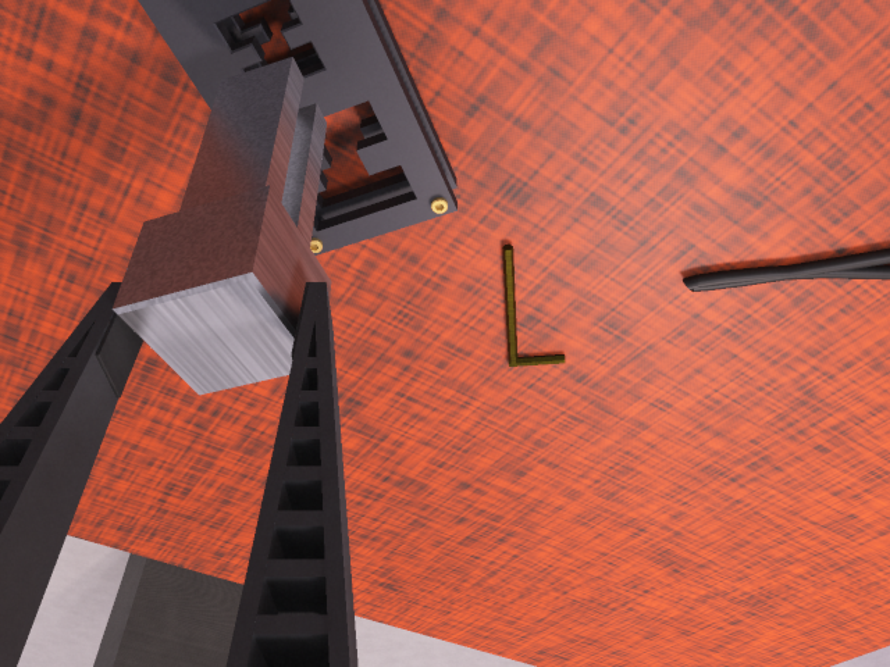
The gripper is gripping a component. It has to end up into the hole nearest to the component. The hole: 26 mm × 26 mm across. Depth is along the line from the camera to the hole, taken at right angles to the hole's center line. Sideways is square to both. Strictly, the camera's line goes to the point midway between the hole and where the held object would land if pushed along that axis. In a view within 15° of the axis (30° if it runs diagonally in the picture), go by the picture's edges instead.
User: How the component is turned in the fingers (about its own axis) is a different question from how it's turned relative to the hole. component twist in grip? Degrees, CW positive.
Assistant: -18°

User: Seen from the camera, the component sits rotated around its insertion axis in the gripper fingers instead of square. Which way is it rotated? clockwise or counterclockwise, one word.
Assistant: counterclockwise

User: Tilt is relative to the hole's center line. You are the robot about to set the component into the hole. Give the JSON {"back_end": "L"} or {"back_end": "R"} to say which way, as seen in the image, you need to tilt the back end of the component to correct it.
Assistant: {"back_end": "L"}

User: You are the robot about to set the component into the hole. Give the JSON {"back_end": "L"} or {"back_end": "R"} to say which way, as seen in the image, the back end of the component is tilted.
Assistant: {"back_end": "R"}

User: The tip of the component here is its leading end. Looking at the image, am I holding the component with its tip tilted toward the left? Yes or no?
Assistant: Yes

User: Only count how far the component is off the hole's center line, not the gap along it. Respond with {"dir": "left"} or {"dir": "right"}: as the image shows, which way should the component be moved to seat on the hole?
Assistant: {"dir": "left"}

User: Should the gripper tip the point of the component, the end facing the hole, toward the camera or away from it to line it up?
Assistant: Away from it

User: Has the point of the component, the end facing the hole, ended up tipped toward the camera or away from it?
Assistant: Toward the camera

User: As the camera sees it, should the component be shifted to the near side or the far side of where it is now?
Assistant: the near side

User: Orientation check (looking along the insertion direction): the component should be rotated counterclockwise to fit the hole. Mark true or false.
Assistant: True

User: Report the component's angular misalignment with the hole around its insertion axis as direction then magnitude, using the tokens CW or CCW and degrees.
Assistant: CW 3
